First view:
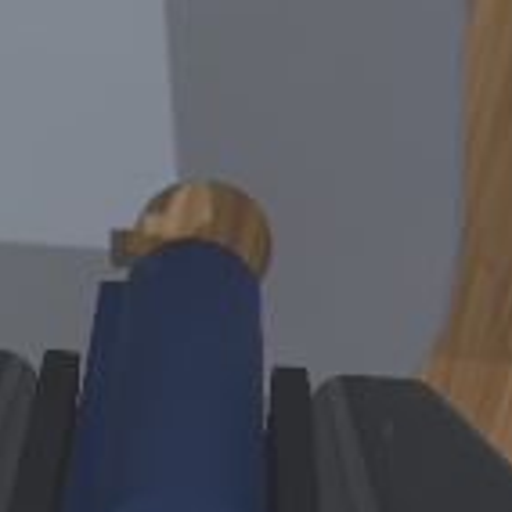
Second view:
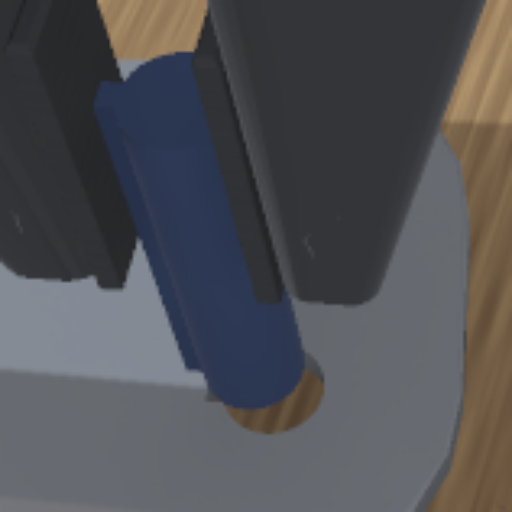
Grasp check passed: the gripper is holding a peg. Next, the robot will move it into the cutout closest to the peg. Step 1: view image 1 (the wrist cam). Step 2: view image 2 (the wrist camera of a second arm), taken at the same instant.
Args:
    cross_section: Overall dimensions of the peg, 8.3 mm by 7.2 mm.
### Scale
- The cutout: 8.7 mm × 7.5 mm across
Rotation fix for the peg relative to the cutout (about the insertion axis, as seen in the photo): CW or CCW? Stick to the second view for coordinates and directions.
CCW
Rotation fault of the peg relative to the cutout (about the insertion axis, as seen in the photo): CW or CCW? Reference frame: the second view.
CW
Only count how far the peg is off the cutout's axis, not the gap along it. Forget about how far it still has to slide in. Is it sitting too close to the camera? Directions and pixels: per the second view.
Yes
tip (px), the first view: (191, 303)
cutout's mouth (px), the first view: (201, 246)
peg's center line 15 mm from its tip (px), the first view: (184, 422)
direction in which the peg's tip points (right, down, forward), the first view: [0.03, -0.42, 0.91]
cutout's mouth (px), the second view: (273, 388)
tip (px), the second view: (254, 365)
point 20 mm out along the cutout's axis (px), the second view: (230, 232)
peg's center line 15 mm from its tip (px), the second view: (219, 244)
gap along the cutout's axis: 5.4 mm
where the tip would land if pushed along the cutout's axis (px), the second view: (265, 402)
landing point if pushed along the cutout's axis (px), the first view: (193, 268)
